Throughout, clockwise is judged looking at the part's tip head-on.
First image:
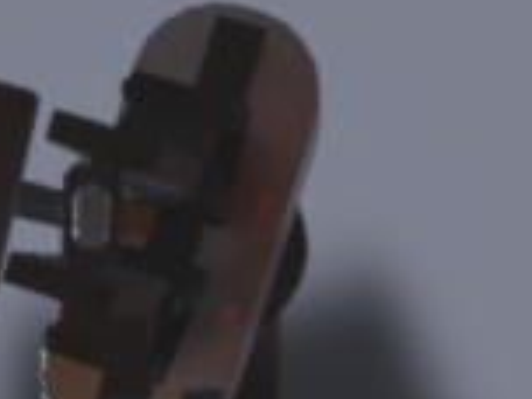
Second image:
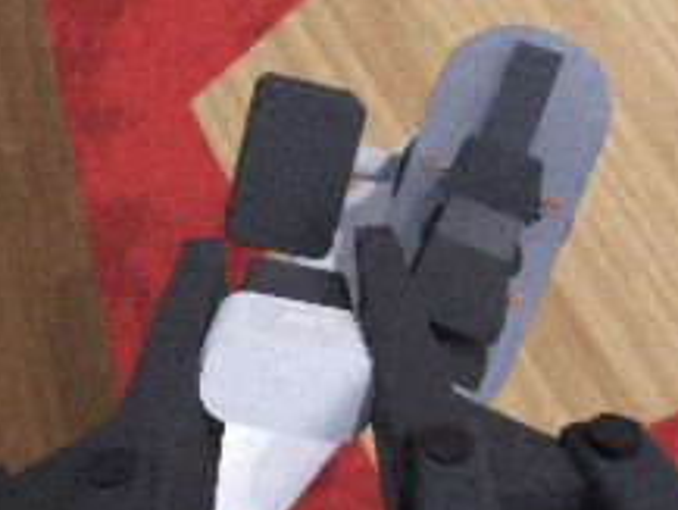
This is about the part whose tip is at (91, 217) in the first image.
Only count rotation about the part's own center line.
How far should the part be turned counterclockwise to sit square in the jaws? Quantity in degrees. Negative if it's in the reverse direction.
-15.4
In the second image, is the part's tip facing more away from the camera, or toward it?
Away
